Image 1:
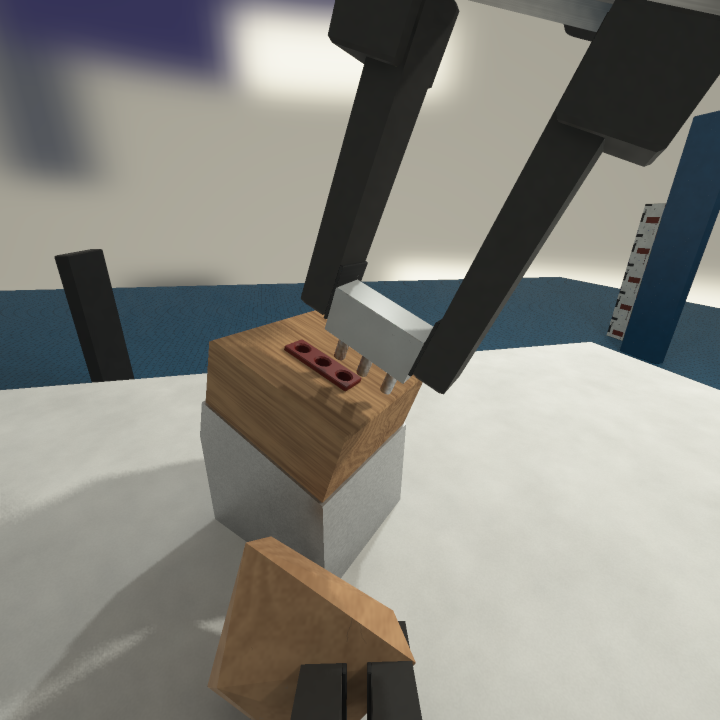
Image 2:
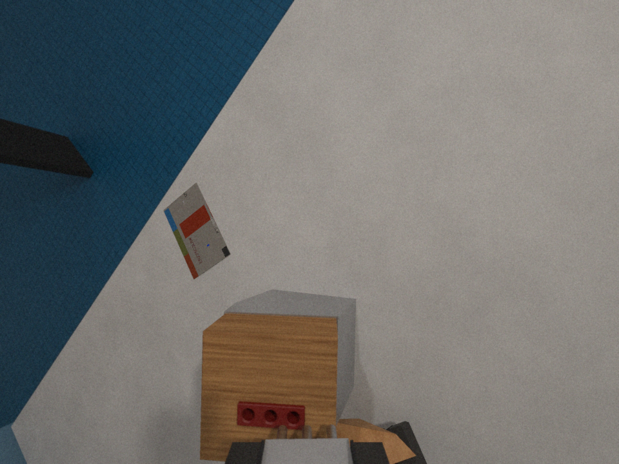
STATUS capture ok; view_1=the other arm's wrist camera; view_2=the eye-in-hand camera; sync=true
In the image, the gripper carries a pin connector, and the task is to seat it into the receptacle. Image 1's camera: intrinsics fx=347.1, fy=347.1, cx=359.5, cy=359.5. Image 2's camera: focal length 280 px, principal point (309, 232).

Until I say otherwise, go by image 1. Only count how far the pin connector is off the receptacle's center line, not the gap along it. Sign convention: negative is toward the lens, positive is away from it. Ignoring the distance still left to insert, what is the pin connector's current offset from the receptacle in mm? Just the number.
-9.7
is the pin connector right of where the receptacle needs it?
yes
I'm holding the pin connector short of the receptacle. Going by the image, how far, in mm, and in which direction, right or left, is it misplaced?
17.1 mm, right
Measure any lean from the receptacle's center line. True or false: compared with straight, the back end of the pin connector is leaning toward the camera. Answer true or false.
true
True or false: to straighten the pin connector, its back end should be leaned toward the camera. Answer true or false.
false
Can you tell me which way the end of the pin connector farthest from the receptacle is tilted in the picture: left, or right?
Right
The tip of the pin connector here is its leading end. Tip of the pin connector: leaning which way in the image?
Left
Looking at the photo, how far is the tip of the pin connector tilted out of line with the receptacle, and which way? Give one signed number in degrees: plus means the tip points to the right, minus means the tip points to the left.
-2°
